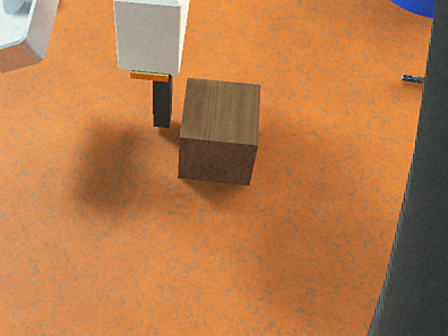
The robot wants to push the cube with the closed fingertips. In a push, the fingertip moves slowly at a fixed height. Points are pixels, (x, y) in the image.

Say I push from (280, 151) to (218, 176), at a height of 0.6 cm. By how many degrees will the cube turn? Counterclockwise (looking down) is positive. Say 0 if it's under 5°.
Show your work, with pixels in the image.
In the image, it goes mostly left.
The center of mass is at (218, 132). Projected to the push's height, it's at (216, 147).
The push's line passes below the center of mass.
Pushing left, below the center of mass, turns it clockwise.
Answer: -36
